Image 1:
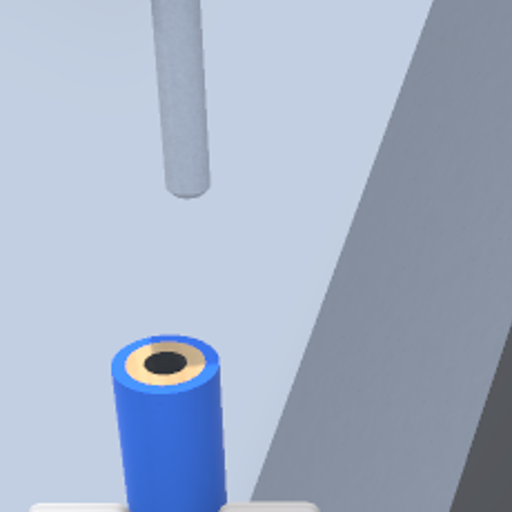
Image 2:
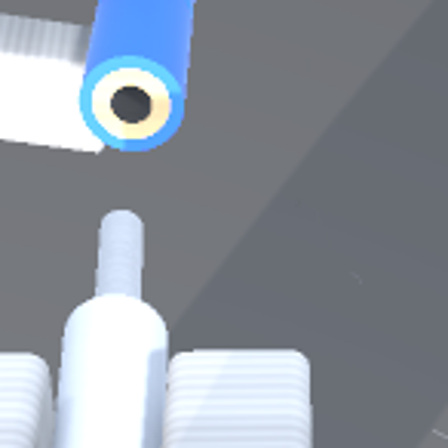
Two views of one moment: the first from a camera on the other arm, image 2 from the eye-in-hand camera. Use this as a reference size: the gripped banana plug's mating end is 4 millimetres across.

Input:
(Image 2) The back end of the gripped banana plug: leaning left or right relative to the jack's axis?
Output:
Right

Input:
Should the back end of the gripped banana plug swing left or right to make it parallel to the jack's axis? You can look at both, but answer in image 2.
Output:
Left

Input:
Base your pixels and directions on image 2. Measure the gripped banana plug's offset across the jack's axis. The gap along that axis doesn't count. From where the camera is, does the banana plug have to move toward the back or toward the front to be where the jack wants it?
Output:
front

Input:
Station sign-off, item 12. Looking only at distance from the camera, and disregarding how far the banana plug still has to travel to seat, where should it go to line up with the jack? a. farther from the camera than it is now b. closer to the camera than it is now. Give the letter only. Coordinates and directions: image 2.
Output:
b

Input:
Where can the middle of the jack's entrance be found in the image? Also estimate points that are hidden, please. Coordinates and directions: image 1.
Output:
(165, 363)

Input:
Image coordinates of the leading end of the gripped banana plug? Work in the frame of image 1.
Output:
(188, 192)

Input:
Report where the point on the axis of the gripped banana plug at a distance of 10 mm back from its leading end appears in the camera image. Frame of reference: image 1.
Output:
(180, 77)

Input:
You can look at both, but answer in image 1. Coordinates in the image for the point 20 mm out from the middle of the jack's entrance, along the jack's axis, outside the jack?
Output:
(148, 168)

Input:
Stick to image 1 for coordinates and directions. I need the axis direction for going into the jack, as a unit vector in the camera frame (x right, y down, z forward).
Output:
[0.00, 0.76, 0.65]

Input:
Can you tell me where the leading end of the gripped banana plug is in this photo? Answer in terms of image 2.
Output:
(122, 224)

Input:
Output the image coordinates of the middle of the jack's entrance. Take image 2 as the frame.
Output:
(131, 104)

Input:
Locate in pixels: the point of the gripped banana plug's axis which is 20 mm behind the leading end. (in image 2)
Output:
(114, 351)

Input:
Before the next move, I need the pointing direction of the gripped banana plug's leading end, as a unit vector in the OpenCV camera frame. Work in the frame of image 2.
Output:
[-0.03, -0.61, 0.79]

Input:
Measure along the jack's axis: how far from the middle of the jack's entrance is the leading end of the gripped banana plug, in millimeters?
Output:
17 mm

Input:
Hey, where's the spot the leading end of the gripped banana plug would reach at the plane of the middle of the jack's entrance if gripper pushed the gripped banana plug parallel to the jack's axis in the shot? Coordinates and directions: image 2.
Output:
(135, 134)

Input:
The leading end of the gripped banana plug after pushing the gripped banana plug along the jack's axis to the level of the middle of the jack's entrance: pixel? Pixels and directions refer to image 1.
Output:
(199, 359)
